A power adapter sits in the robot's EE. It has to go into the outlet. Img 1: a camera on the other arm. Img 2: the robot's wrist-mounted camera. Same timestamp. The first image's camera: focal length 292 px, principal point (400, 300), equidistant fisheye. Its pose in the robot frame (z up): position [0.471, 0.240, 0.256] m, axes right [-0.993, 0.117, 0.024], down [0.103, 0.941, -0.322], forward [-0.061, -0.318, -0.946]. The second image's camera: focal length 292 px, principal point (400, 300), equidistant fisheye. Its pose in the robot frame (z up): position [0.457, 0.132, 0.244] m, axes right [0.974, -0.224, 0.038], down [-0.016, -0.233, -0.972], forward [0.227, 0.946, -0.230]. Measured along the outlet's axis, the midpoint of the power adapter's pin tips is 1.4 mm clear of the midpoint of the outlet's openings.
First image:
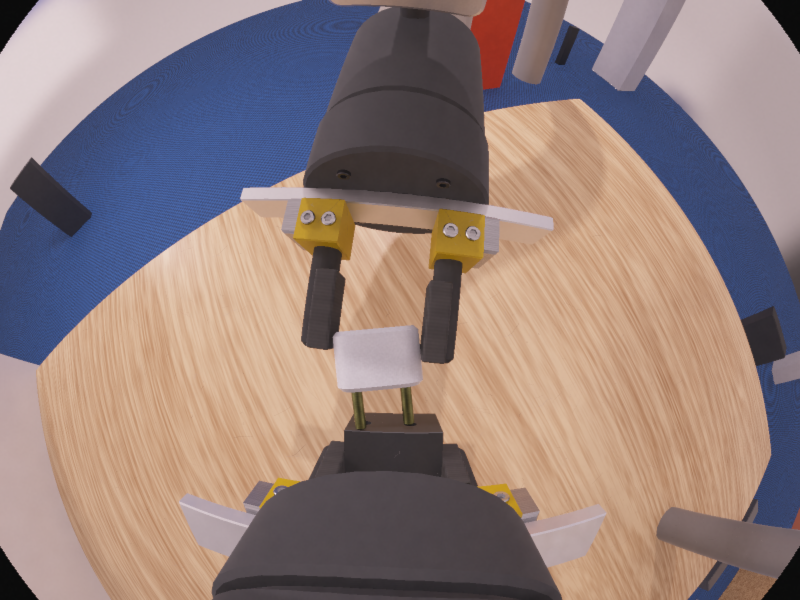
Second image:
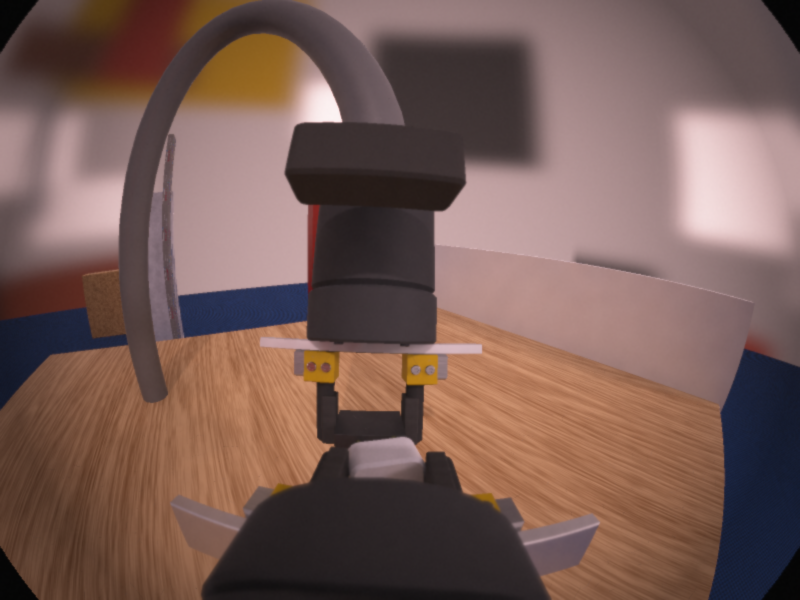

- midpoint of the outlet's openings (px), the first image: (387, 423)
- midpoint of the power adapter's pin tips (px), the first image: (385, 426)
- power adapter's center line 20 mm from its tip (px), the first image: (379, 377)
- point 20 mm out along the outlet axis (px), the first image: (388, 377)
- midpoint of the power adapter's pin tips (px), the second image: (376, 441)
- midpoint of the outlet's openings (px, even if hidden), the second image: (375, 452)
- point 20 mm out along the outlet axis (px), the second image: (376, 471)
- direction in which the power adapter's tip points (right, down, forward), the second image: [-0.21, -0.01, 0.98]
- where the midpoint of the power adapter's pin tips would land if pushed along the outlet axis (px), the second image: (376, 440)
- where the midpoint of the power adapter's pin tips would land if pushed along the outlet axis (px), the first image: (385, 429)
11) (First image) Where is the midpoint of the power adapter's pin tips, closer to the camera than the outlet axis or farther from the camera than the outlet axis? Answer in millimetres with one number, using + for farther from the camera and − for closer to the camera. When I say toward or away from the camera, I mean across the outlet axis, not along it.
-8
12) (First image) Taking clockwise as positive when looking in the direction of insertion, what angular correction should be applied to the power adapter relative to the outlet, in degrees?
5.2°
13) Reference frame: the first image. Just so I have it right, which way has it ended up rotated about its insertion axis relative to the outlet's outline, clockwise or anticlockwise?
Anticlockwise
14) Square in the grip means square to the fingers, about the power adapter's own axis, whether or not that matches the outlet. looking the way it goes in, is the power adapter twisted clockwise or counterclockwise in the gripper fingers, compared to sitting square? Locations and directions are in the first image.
counterclockwise
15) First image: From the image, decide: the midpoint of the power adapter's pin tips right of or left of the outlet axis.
left
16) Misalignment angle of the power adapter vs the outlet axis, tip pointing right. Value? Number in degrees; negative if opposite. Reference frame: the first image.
+6.5
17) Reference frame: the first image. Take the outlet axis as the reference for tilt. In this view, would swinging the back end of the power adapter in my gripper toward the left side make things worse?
Yes
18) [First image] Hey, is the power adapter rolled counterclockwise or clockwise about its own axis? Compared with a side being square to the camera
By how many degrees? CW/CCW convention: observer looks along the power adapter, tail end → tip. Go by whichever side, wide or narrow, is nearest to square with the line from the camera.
0.3° counterclockwise
